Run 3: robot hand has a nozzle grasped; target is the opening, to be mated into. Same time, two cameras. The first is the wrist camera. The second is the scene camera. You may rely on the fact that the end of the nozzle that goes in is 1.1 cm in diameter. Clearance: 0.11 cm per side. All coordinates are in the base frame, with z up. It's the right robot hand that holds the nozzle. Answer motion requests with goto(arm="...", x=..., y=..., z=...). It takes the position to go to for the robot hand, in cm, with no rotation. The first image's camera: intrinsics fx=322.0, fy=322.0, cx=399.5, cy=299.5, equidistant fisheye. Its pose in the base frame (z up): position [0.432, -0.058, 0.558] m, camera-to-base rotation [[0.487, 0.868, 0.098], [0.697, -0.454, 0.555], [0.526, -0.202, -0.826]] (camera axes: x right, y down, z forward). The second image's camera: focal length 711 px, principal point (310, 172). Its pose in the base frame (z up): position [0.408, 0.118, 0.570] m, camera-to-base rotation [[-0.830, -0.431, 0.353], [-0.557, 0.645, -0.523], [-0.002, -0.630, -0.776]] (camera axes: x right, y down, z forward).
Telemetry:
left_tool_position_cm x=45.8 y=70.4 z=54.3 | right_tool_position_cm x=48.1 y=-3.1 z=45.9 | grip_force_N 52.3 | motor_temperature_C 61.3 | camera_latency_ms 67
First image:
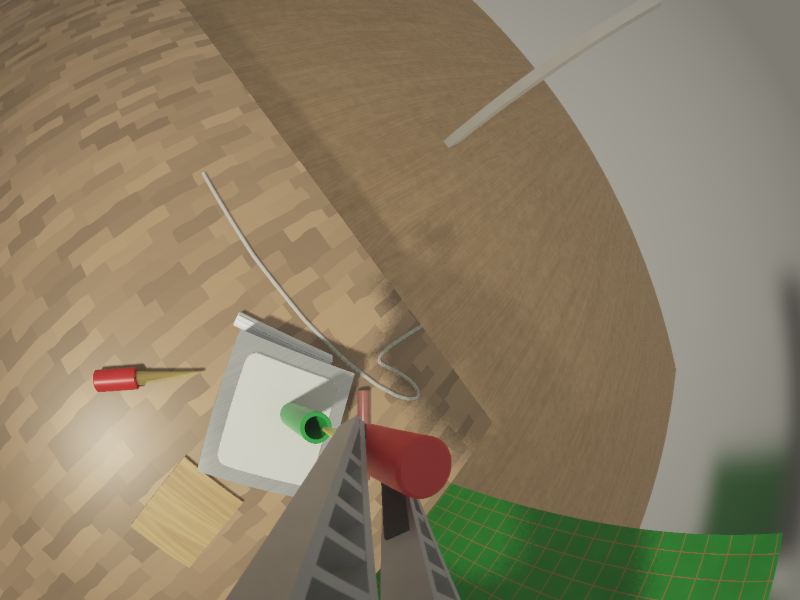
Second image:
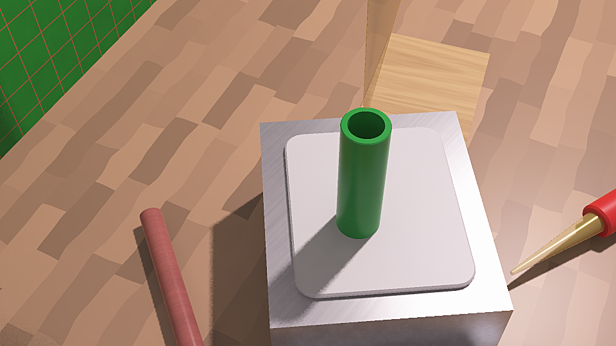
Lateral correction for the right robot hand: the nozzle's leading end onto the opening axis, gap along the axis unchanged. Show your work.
Now at x=48.1 y=-3.1 z=45.9
Move by x=0.0 y=-0.2 z=0.0
x: 48.1 + 0.0 = 48.1
y: -3.1 - 0.2 = -3.3
z: 45.9 + 0.0 = 45.9
Answer: goto(arm="right", x=48.1, y=-3.3, z=45.9)
